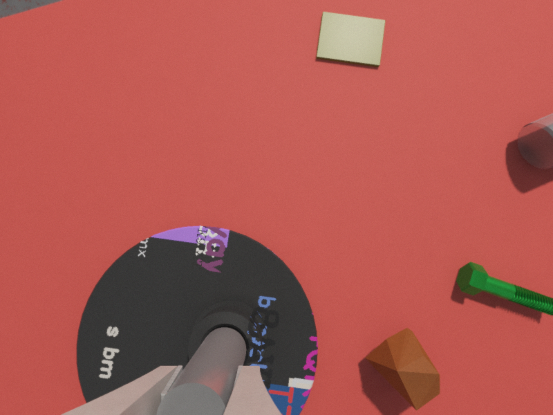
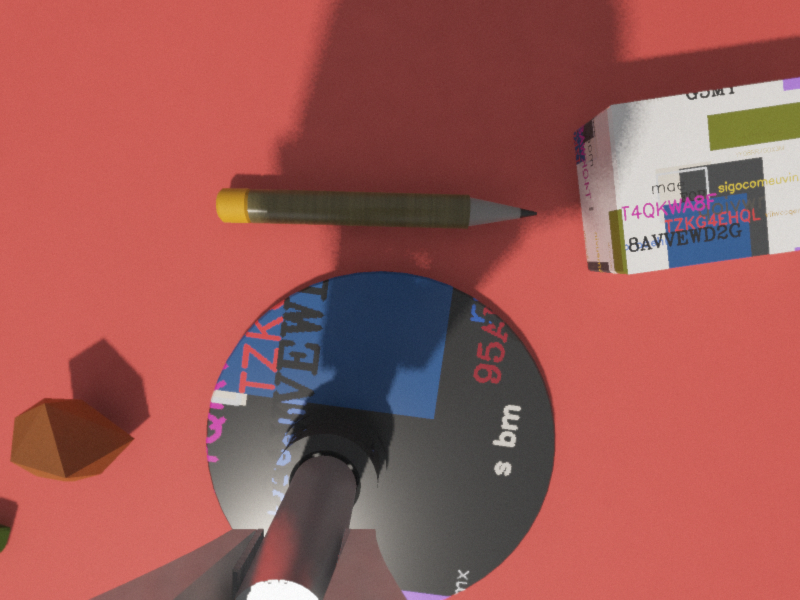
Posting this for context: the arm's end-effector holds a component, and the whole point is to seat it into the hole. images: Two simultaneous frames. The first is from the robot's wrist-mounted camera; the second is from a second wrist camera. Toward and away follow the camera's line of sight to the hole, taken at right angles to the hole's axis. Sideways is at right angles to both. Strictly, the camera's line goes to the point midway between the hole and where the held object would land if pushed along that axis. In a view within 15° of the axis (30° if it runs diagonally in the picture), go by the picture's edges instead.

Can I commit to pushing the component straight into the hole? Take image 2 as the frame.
Yes. It's lined up and straight, so slide it straight in.
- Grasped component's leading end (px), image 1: (224, 350)
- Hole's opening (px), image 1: (224, 349)
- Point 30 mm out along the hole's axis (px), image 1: (210, 380)
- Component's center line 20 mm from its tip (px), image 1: (215, 369)
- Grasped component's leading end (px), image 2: (324, 486)
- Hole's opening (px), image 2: (324, 485)
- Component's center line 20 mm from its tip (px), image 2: (311, 525)
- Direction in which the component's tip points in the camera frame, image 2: [0.00, -0.09, 1.00]
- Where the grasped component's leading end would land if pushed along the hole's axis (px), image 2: (324, 485)
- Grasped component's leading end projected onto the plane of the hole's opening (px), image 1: (224, 349)
